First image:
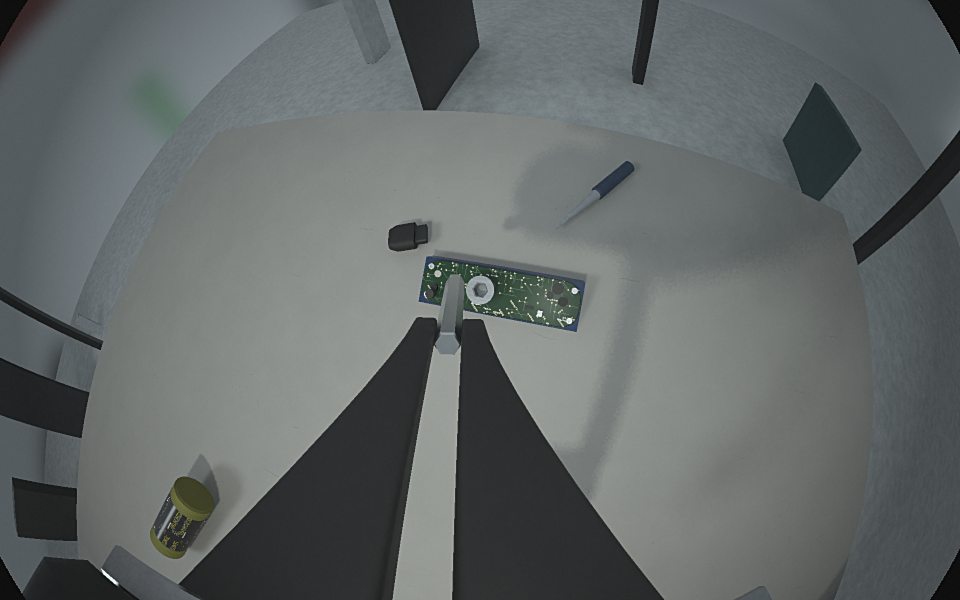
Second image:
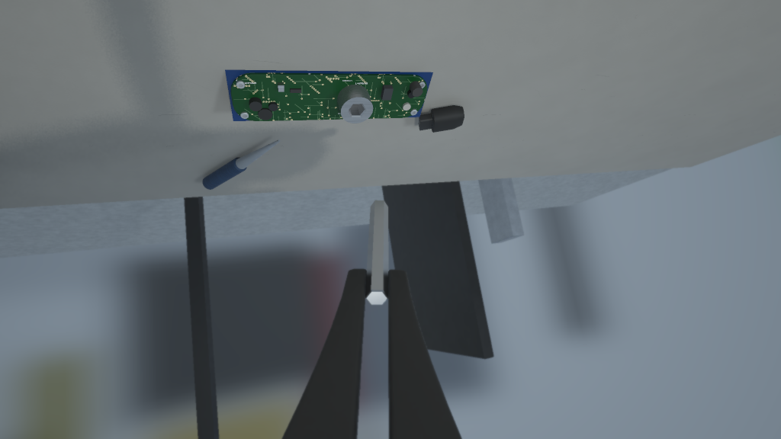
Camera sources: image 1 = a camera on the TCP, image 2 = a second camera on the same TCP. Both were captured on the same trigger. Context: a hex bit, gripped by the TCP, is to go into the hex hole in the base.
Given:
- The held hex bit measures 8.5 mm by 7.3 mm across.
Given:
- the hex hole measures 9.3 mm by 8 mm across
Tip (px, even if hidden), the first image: (455, 282)
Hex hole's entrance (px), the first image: (479, 290)
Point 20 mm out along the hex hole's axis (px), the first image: (472, 288)
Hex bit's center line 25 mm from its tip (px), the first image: (452, 301)
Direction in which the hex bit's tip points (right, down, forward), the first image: [-0.02, -0.36, 0.93]
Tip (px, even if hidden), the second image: (379, 206)
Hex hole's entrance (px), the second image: (357, 110)
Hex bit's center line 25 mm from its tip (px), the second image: (378, 238)
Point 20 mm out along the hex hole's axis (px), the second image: (364, 135)
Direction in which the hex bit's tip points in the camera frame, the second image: [-0.01, -0.57, 0.82]
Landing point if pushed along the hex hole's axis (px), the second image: (352, 113)
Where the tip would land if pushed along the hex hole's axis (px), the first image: (484, 288)
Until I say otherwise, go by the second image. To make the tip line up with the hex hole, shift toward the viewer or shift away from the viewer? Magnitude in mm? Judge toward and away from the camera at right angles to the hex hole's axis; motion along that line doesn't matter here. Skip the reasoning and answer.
0.6 mm toward
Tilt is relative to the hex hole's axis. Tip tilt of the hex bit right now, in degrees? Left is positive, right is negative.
-9.4°
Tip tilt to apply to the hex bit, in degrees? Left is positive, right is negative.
+9.4°
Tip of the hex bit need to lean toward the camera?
Yes
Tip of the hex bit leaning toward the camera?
No
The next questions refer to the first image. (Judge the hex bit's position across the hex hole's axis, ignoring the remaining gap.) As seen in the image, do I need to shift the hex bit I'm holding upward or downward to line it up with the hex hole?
downward
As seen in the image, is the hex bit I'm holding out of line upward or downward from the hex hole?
upward
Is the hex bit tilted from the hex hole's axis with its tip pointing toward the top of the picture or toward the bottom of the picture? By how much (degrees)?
21.1 deg up
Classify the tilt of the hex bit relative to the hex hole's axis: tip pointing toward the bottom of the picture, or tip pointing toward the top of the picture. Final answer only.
Up
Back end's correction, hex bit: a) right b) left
b
